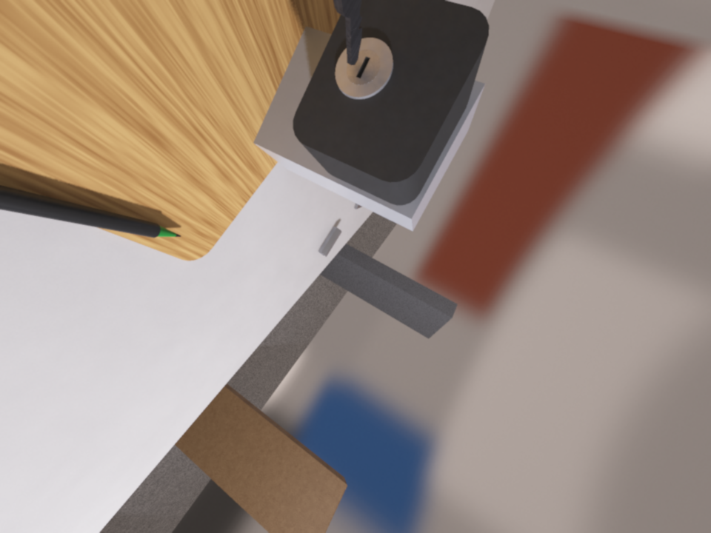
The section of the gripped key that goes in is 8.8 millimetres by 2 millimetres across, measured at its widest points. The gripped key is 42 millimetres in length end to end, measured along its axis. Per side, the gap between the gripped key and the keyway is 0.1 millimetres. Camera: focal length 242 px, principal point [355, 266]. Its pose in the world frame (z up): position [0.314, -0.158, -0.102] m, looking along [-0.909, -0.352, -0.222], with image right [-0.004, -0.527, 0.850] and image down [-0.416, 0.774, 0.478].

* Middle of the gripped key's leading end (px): [354, 60]
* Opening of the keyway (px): [363, 67]
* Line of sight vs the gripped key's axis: 40 degrees
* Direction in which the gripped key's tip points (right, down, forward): [0.00, 0.00, 1.00]
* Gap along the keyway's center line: 2 mm
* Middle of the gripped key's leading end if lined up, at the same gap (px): [361, 62]
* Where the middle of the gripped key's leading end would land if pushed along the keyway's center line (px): [355, 65]
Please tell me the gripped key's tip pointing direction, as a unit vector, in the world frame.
[-0.91, -0.35, -0.22]
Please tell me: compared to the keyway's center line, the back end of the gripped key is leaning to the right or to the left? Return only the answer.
Right
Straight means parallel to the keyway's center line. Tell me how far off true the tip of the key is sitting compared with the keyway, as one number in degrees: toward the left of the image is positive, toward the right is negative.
14°
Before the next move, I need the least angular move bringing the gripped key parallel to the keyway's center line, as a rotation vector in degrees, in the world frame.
[-6, 11, 6]
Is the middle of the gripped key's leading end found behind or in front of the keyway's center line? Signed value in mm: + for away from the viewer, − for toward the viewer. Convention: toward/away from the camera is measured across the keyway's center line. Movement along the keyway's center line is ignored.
2
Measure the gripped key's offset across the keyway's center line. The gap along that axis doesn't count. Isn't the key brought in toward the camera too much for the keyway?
No
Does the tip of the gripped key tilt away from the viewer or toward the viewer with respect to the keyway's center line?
Away
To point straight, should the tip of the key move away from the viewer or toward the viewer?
toward
